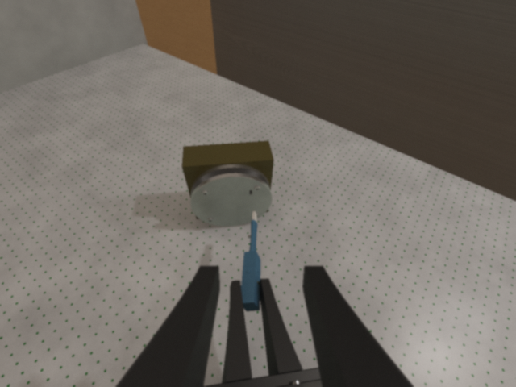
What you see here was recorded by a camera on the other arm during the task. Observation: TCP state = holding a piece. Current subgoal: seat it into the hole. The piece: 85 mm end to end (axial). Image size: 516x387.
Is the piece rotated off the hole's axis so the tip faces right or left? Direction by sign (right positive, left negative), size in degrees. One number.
9.2

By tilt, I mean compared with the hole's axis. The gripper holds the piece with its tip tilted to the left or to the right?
The tip is tilted to the right.

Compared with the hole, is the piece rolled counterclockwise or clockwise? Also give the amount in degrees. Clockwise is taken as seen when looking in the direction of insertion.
Unclear from this view: probably between 26.0° clockwise and 32.0° counterclockwise. I'd look again from closer, or from another side.

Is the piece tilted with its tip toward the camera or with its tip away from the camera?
It's tilted 7.5° with its tip away from the camera.

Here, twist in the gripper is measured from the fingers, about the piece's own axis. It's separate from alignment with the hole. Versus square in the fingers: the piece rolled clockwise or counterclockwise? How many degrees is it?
Can't tell exactly from this view: somewhere between 23.0° clockwise and 36.0° counterclockwise. A closer look or another angle would help.

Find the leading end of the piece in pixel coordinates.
(254, 213)

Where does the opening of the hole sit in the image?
(250, 192)

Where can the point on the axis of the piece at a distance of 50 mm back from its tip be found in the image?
(252, 261)

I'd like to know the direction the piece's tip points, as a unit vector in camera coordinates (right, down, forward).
[0.03, -0.70, 0.72]

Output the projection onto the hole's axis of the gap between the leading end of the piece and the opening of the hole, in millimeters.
26.6 mm

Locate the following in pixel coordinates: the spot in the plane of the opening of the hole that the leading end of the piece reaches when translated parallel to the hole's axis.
(251, 191)

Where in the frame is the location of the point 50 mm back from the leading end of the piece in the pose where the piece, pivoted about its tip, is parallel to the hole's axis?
(263, 264)
